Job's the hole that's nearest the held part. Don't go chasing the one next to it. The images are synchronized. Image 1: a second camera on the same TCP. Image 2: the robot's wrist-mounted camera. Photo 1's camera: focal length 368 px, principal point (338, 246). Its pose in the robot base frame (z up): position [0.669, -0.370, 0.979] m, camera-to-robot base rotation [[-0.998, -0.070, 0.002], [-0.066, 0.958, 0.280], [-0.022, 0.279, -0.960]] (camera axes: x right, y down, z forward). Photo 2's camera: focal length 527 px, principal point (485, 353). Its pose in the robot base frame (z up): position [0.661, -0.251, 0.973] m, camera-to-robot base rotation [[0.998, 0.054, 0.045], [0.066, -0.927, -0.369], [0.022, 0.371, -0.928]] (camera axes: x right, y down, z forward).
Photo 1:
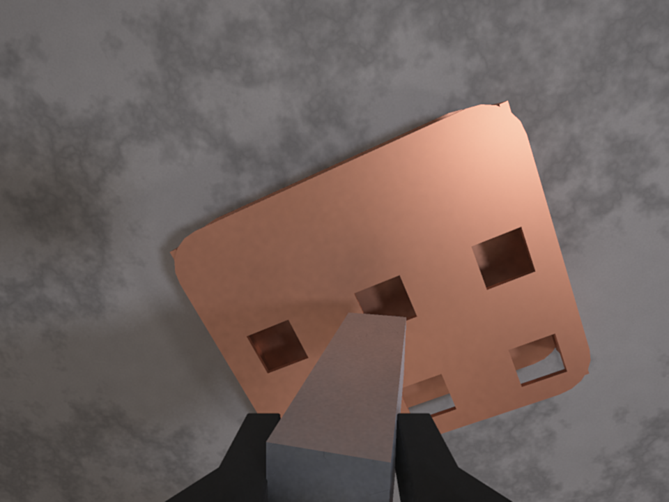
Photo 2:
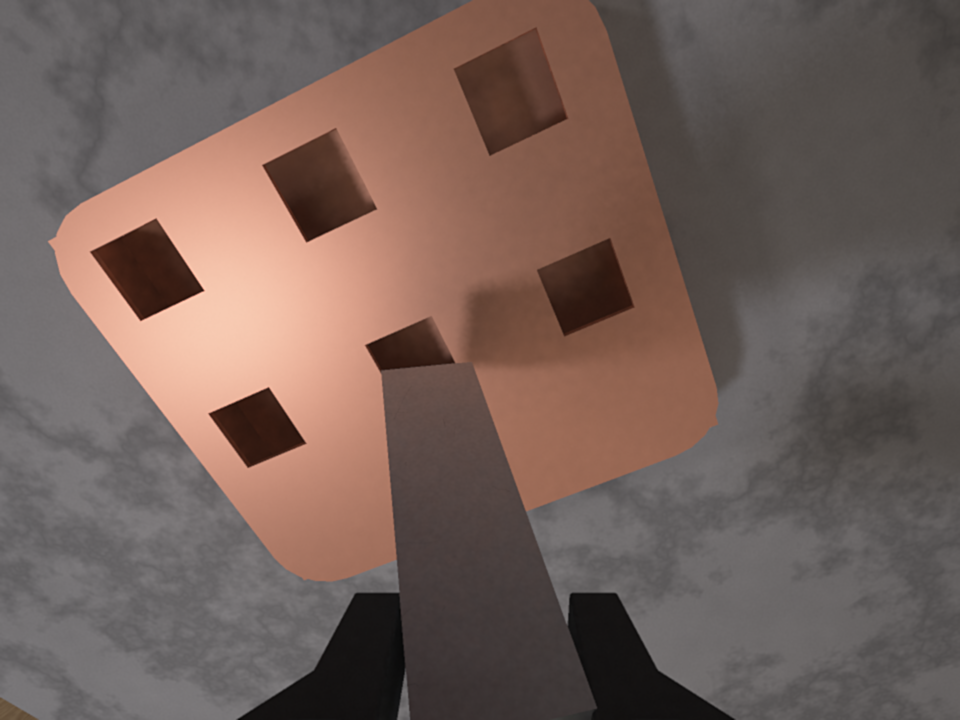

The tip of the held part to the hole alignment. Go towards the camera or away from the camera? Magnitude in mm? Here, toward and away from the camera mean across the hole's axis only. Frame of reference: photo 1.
0 mm
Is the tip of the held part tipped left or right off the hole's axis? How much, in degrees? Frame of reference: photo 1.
9° right
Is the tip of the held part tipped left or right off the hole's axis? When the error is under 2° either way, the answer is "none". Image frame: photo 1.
right
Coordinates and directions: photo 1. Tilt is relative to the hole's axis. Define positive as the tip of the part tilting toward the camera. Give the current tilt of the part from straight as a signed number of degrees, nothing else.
-11
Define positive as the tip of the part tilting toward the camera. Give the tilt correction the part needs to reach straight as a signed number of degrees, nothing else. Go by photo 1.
11
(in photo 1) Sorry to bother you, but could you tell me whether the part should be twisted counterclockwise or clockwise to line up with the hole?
Counterclockwise
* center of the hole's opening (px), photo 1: (385, 305)
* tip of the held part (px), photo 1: (376, 342)
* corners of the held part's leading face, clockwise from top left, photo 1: (348, 312), (406, 317), (403, 373), (347, 366)
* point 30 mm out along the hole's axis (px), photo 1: (395, 345)
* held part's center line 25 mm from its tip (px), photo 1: (365, 376)
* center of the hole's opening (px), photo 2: (414, 362)
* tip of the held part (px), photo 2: (428, 402)
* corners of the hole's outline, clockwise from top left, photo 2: (364, 345), (431, 315), (463, 378), (399, 405)
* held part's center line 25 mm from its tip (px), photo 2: (445, 484)
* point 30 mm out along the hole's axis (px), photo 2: (400, 416)
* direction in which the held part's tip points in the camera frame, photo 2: [-0.21, -0.51, 0.84]
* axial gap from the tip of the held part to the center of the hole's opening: 26 mm
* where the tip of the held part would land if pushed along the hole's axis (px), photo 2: (436, 357)
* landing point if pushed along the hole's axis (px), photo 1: (371, 307)
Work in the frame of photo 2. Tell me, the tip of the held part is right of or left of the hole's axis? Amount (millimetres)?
5 mm right
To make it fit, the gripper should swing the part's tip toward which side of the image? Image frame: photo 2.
Right
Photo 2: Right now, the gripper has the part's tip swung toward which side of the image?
Left
